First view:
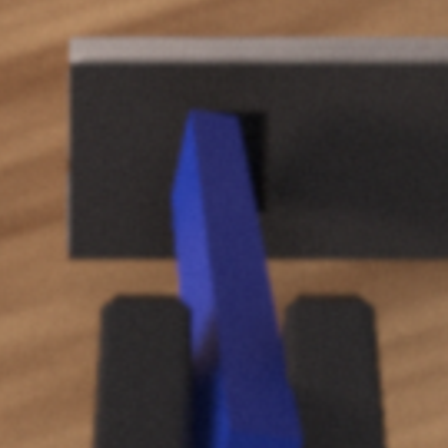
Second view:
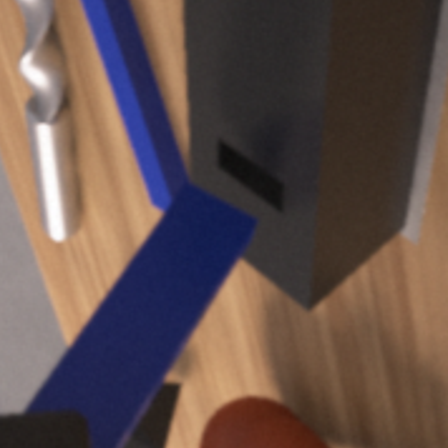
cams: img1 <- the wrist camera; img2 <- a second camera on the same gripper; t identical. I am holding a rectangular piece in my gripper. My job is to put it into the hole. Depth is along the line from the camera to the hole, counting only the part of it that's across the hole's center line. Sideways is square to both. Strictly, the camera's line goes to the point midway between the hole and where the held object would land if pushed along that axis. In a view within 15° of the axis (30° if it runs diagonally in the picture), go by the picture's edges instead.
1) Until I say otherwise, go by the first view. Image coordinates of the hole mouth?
[241, 162]
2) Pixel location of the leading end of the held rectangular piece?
[204, 157]
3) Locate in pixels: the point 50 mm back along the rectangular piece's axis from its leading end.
[240, 424]
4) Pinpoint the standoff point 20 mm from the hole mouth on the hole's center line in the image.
[245, 182]
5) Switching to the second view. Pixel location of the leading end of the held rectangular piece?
[218, 211]
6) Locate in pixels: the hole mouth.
[249, 175]
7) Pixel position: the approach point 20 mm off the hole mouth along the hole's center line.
[136, 264]
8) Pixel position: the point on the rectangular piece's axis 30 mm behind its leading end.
[102, 386]
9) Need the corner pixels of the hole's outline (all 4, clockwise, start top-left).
[217, 136], [284, 184], [282, 214], [218, 166]
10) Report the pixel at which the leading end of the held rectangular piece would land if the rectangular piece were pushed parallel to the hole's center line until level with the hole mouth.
[243, 191]
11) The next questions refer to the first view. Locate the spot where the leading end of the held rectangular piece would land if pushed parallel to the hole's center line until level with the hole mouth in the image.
[204, 152]
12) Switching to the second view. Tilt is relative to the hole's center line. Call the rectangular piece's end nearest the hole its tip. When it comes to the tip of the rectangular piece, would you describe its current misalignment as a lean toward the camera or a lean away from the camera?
Away
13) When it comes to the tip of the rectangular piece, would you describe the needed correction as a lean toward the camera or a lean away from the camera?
Toward
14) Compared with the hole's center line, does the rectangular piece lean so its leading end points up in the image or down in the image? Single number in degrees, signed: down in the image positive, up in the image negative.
-14
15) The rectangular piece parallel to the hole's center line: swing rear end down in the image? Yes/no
no
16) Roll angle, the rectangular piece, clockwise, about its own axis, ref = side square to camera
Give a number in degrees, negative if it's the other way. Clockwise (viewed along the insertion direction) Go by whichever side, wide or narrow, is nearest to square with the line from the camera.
-9
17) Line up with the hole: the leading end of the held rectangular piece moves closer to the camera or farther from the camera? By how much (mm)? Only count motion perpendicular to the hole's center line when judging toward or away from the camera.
closer, 4.2 mm
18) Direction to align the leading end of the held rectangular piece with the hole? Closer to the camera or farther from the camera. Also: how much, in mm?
closer, 4.2 mm
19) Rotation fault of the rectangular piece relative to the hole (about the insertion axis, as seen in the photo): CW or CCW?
CW
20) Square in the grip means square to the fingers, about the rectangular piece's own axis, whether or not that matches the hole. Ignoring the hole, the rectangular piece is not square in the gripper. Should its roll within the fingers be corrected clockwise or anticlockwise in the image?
Anticlockwise
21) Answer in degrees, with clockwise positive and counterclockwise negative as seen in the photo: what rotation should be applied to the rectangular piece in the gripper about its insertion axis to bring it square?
-11°
